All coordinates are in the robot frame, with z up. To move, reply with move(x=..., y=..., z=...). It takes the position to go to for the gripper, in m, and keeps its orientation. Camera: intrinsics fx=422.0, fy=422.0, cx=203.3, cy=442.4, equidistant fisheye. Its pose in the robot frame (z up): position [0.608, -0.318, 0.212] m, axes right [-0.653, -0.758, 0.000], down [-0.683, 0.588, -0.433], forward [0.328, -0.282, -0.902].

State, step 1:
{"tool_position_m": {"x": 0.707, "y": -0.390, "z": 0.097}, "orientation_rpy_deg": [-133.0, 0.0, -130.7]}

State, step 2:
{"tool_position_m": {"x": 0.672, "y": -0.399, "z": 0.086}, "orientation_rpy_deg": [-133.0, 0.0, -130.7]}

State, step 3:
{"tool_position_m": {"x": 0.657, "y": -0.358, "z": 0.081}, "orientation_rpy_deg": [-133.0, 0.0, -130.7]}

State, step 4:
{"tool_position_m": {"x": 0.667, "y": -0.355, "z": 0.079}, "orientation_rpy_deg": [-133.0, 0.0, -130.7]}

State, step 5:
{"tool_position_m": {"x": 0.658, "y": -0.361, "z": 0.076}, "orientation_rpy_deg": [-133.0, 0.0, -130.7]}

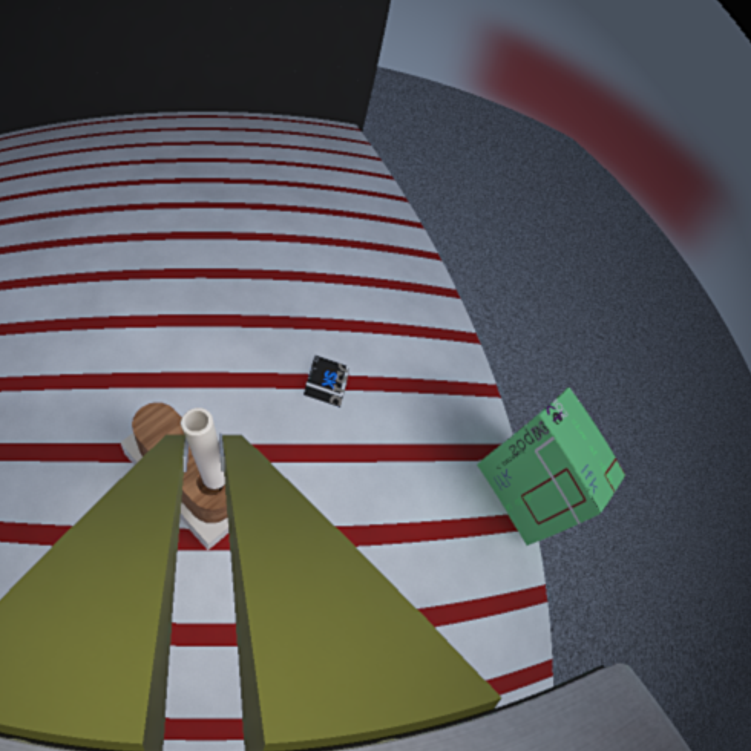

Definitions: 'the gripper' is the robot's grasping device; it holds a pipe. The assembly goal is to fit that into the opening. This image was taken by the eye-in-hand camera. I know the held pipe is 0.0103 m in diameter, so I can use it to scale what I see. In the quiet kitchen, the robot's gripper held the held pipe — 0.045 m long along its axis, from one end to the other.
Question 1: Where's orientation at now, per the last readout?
[-133.0, 0.0, -130.7]
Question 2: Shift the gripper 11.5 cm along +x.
move(x=0.773, y=-0.361, z=0.076)
